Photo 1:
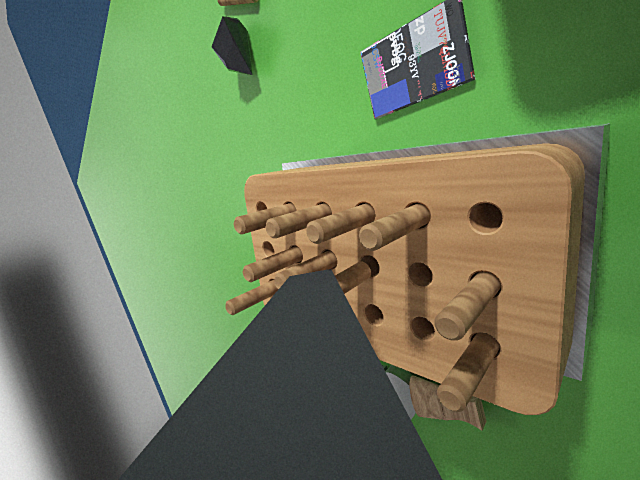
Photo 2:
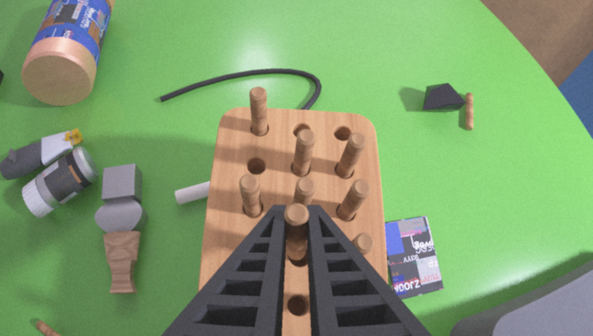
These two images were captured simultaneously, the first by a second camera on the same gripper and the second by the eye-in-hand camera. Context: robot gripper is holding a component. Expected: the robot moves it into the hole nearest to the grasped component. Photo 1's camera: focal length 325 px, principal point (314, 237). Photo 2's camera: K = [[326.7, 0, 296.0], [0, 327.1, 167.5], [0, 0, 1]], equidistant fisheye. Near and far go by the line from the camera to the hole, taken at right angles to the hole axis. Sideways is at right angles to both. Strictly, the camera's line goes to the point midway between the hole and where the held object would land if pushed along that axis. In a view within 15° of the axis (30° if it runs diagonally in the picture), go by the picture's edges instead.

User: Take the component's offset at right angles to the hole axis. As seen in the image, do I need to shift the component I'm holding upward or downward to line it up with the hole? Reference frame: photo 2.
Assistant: downward
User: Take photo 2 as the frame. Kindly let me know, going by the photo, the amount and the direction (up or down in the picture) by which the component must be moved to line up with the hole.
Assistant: Down, 1 mm
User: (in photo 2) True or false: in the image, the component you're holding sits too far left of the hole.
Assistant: True
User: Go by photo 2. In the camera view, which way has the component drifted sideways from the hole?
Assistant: To the left
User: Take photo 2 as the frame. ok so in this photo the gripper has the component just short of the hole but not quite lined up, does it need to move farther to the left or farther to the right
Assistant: farther to the right
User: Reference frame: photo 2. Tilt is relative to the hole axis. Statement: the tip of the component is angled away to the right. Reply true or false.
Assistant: true
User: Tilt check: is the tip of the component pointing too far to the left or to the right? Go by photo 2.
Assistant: right
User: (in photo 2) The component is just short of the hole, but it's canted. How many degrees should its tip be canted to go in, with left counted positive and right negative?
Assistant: +4.0°
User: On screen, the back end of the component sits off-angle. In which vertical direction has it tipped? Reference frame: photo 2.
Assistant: Up
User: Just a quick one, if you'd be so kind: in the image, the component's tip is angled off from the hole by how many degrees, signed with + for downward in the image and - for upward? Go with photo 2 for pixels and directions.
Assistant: +4.6°
